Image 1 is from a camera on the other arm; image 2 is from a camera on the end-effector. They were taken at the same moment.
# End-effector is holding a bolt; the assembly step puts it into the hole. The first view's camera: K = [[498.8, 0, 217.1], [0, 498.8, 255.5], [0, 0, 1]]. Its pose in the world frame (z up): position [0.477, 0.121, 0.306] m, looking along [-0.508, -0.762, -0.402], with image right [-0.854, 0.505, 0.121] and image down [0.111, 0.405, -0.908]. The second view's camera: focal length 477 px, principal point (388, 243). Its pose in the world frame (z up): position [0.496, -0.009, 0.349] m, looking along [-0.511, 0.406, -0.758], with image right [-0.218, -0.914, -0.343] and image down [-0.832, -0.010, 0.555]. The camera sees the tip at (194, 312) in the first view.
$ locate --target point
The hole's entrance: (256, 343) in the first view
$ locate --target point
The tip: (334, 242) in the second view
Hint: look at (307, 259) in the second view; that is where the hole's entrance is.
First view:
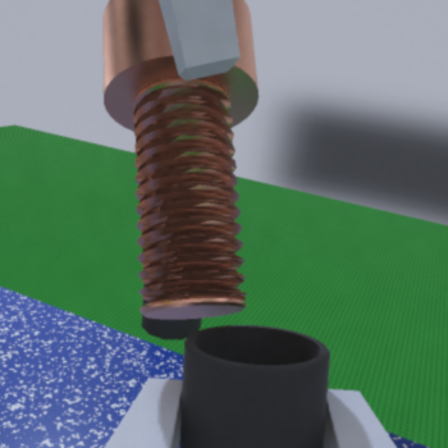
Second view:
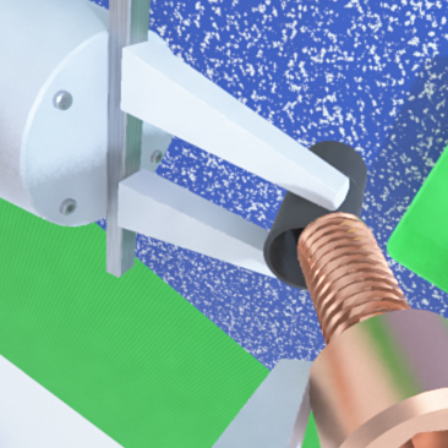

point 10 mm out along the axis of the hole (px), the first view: (260, 286)
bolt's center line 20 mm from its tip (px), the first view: (188, 208)
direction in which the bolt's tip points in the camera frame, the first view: [0.07, 0.97, -0.23]
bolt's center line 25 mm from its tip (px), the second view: (361, 307)
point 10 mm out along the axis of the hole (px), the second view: (300, 283)
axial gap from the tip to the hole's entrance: 3.5 mm
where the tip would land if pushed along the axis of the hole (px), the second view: (336, 234)
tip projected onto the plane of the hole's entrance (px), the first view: (193, 331)
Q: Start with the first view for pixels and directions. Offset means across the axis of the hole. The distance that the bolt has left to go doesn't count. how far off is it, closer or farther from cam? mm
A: farther, 5.1 mm
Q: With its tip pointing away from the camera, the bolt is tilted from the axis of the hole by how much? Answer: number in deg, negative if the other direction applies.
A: -21
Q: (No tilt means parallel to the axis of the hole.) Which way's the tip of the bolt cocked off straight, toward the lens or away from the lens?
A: Toward
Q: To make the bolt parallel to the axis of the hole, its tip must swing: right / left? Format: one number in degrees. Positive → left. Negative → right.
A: +7
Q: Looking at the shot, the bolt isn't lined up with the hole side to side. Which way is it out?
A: Left
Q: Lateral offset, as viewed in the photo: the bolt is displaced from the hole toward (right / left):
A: Left
